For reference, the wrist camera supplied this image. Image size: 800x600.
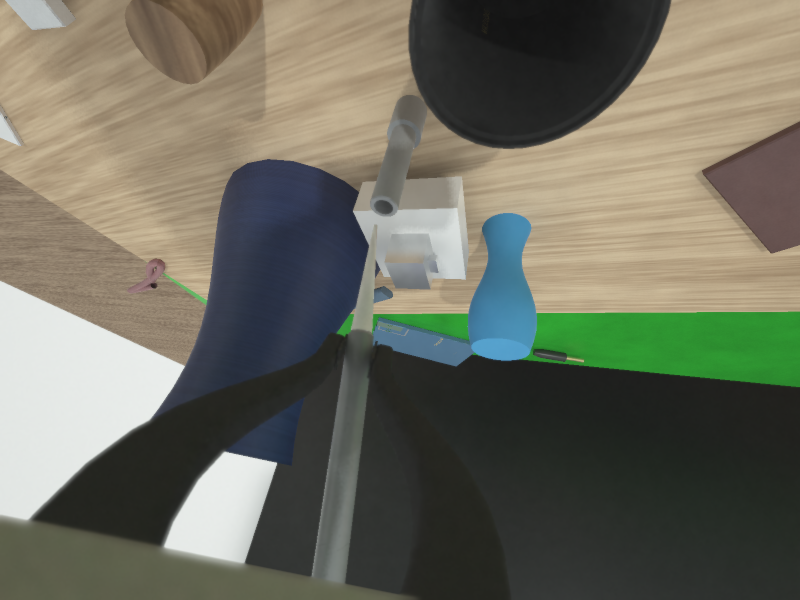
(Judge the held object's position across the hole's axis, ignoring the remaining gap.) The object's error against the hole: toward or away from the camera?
Away

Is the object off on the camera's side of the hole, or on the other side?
the other side

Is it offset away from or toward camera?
Away

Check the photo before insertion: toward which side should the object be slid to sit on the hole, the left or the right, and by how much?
The right, 1.0 mm

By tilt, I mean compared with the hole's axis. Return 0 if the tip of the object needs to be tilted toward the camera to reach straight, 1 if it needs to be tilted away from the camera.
1

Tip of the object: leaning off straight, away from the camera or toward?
Toward

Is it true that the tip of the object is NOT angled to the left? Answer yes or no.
no

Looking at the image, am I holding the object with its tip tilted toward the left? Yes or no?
Yes

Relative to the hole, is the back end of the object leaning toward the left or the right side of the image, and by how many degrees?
Toward the right side, 7.1 degrees
